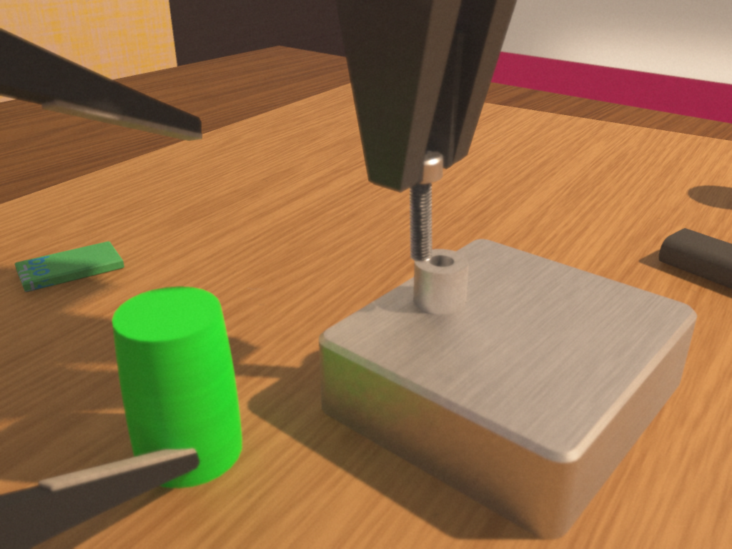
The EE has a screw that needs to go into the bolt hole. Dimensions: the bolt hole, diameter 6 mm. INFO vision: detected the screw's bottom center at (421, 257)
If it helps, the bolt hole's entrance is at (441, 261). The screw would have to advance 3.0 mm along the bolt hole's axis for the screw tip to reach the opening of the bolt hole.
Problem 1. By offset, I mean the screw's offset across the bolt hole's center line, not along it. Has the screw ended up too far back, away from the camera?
No
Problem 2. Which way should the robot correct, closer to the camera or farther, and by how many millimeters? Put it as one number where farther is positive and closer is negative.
+4 mm
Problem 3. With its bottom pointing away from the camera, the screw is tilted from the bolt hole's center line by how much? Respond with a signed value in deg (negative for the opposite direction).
-0.3
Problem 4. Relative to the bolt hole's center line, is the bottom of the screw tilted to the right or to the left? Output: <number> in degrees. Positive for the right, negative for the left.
2.2
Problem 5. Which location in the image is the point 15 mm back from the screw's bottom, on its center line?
(420, 195)
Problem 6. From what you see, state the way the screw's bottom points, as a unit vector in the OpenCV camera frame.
[0.04, 0.88, 0.47]
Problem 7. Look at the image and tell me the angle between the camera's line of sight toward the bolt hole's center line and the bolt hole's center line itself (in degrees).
62.9°
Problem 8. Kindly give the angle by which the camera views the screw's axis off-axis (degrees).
63.5°
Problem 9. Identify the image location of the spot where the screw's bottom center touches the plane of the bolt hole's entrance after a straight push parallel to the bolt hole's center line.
(420, 268)
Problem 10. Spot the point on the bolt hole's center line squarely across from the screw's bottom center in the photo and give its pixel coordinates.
(442, 249)
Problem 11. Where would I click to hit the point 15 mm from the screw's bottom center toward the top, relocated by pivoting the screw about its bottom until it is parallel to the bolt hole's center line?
(423, 195)
